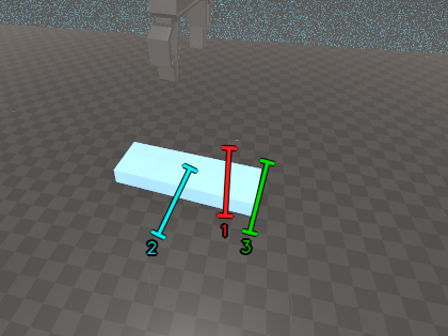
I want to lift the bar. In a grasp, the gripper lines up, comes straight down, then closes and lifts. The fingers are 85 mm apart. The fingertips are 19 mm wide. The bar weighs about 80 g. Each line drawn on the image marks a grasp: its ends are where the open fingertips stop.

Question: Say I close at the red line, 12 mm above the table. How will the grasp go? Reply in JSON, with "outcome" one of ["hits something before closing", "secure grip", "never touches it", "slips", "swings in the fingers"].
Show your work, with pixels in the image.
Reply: Open fingertips: [225, 215] and [229, 148]
Way in: clear.
The fingers overlap it by 4 mm from their tips.
Width at the pads: 45 mm
Once gripped, the pads press on it about 5° from head-on.
Weight: about 80 g
Center of mass: [187, 175], 38 mm horizontally from the middle of where it's gripped
The pads can hold that.
Answer: {"outcome": "secure grip"}
